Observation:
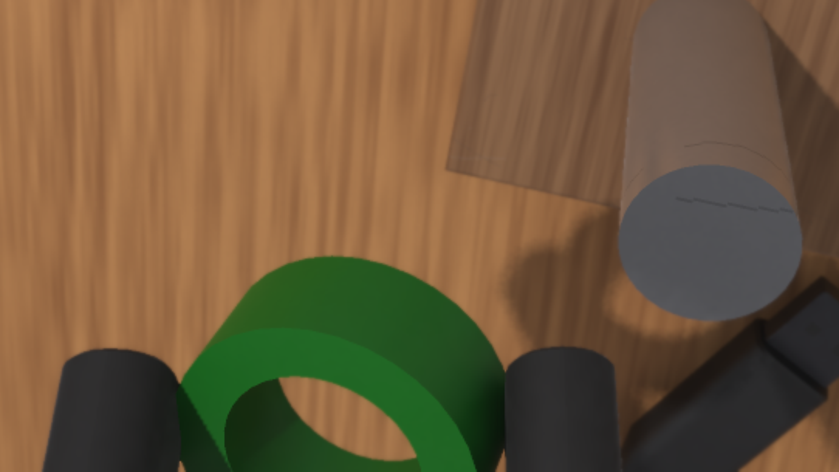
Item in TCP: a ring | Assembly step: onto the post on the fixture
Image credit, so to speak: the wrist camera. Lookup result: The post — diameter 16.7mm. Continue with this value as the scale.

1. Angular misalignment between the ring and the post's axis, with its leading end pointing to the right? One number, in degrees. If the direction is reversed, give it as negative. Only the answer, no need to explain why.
8

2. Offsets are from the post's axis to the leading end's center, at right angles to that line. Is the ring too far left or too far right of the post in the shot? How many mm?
Left, 28.3 mm

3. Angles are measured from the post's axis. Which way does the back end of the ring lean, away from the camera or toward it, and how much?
Away from the camera, 3 degrees.

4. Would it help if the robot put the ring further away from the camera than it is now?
No

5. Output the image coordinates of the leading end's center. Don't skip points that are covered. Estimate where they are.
x=367, y=382

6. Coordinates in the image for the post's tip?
x=709, y=244

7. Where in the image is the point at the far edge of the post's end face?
x=693, y=319

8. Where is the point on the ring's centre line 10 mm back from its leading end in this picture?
x=323, y=460

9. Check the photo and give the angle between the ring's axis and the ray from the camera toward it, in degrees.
44°

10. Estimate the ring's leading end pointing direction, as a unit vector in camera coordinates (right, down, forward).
[0.27, -0.41, 0.87]

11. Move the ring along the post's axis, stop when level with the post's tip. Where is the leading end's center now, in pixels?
x=396, y=297

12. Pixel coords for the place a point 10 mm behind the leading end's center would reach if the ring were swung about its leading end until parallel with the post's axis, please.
x=340, y=459

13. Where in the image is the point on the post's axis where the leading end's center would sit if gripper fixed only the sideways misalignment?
x=713, y=328
